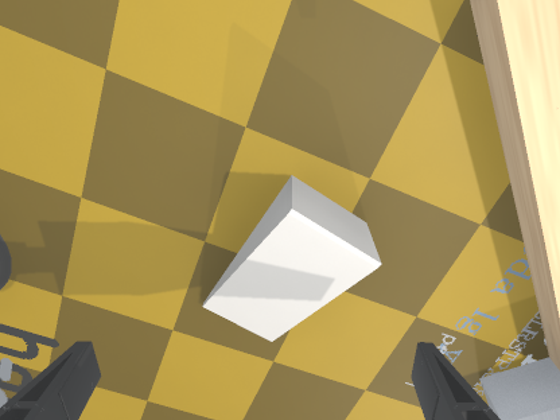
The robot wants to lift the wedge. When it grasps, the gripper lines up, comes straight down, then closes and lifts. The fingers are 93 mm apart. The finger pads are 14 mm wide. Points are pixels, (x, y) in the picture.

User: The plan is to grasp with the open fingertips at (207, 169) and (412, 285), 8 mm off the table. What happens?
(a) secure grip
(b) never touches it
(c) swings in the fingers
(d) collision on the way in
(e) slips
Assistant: a
